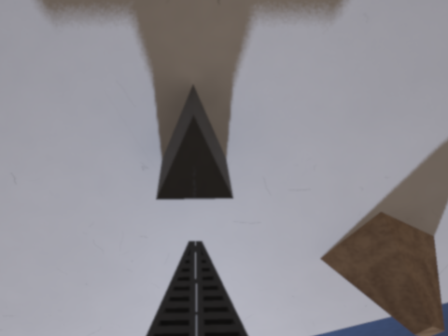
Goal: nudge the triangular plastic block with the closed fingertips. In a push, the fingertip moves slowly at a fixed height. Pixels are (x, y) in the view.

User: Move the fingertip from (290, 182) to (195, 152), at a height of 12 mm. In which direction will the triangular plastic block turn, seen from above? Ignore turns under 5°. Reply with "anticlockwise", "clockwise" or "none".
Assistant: clockwise
